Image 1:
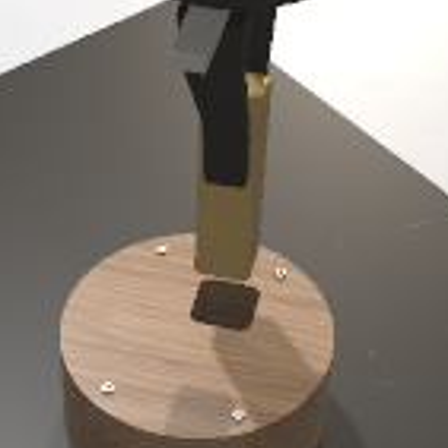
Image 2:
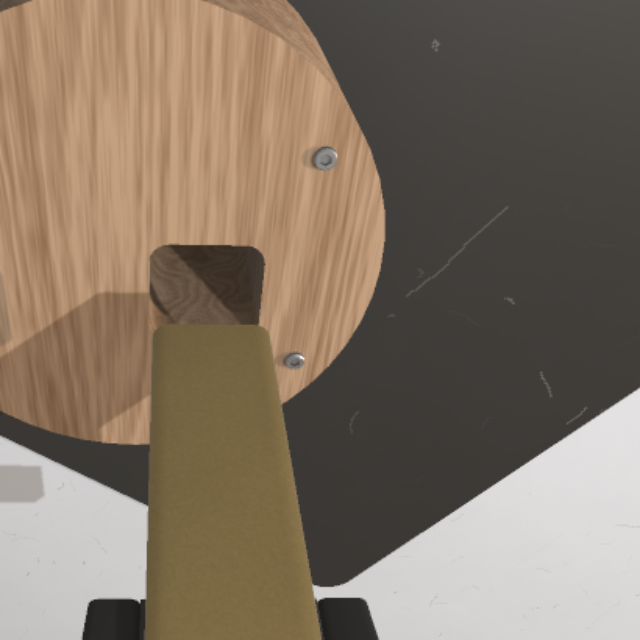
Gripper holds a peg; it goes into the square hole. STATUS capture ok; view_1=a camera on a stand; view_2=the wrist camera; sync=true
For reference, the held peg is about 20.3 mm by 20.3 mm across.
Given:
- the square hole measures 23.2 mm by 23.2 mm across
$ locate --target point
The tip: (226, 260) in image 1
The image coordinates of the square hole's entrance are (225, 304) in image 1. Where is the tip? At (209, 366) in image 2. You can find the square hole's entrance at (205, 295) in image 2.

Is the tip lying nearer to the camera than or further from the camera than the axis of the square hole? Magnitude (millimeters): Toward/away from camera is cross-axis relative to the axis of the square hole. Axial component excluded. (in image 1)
0.1 mm nearer
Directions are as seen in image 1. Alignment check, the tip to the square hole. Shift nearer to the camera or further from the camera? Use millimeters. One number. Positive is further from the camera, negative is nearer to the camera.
+0.1
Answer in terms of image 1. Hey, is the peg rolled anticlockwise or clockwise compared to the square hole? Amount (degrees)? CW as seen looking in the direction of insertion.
0°
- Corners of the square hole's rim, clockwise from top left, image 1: (202, 276), (262, 288), (248, 332), (187, 320)
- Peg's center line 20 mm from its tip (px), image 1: (229, 220)
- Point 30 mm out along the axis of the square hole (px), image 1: (228, 247)
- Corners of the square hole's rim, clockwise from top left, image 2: (148, 244), (267, 245), (256, 340), (149, 339)
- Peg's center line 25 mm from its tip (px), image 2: (215, 467)
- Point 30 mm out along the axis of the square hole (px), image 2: (211, 390)
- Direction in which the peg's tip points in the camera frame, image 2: [-0.03, -0.65, 0.76]
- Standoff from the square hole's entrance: 23.7 mm
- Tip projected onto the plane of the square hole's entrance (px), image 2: (204, 293)
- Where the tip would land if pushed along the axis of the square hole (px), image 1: (224, 304)
